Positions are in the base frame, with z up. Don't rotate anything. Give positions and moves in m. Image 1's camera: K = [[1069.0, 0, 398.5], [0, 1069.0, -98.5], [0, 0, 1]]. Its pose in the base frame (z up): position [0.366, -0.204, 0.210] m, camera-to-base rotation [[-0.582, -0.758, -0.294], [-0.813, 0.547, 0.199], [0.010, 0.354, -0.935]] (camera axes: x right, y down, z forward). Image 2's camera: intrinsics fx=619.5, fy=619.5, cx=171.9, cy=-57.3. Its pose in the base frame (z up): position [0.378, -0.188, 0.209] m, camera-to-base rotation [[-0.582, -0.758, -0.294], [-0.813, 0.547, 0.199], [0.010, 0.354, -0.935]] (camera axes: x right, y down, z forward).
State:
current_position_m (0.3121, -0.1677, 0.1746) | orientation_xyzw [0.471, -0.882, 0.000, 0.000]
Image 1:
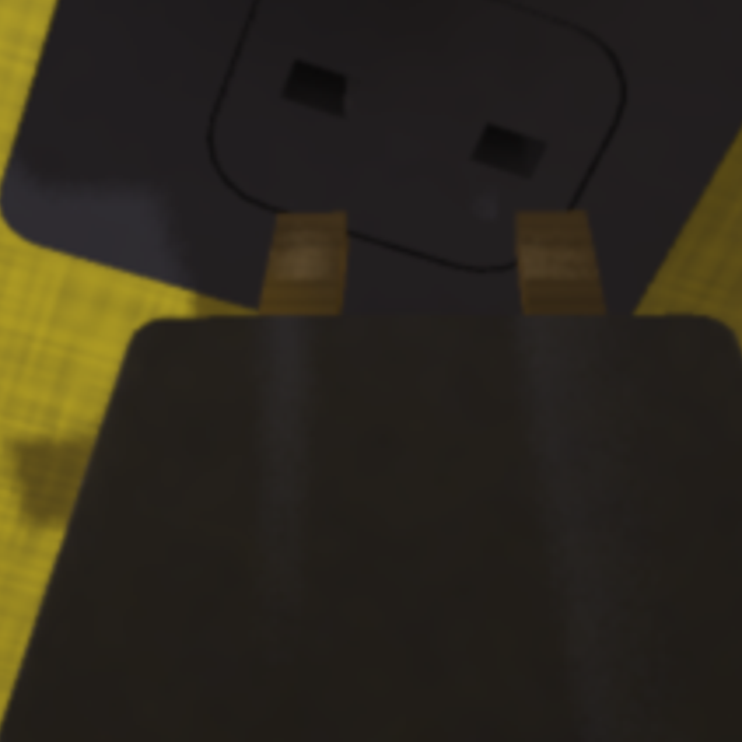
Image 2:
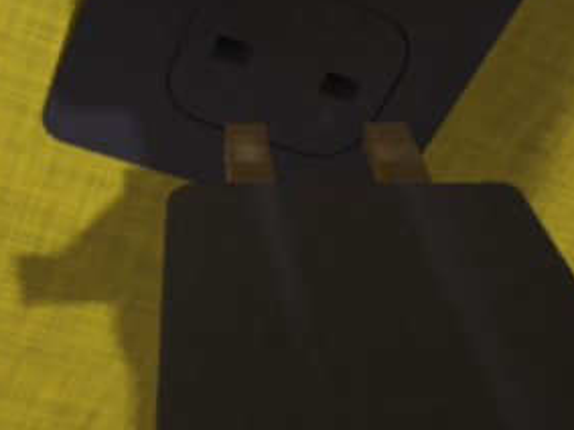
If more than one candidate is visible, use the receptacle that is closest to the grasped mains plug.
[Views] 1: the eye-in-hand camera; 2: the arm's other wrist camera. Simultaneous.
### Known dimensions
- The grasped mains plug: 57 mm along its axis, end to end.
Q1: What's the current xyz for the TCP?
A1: (0.3121, -0.1677, 0.1746)
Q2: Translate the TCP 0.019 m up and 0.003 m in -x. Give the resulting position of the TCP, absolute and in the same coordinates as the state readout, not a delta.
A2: (0.3091, -0.1677, 0.1936)
